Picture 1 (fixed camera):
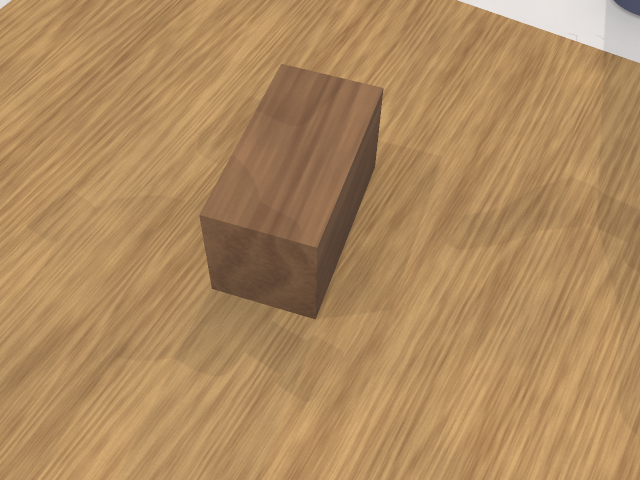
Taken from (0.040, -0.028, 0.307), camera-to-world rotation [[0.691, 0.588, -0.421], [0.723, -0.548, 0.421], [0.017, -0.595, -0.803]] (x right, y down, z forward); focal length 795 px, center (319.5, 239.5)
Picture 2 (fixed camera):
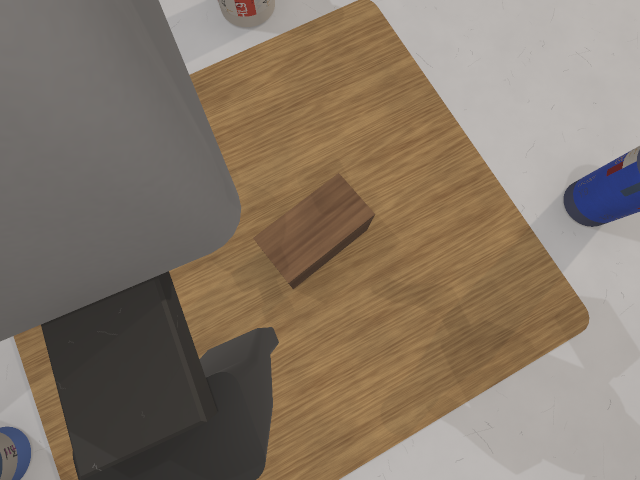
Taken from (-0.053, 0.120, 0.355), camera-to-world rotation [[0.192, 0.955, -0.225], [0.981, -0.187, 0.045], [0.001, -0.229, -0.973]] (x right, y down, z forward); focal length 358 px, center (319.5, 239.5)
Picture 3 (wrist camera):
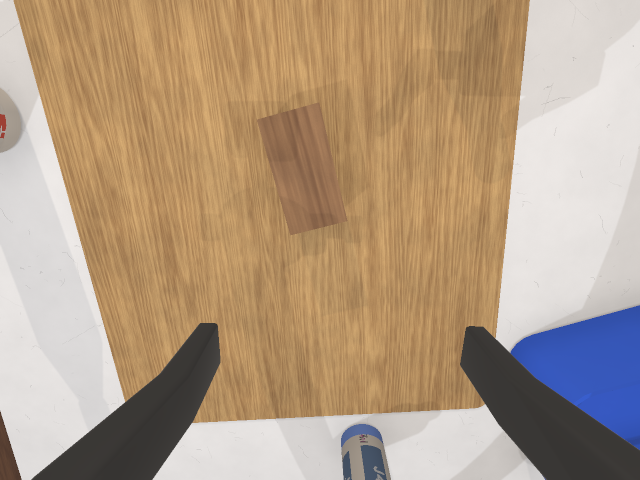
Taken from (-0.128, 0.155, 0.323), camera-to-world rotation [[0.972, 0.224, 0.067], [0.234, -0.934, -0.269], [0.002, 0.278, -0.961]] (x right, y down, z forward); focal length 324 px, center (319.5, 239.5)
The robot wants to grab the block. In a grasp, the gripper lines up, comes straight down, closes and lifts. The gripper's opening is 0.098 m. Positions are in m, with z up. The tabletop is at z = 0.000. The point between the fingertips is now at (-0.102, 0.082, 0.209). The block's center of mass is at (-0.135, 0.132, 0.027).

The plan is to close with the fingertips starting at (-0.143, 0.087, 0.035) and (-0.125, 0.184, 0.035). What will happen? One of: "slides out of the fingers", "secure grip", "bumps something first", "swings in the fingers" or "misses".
bumps something first
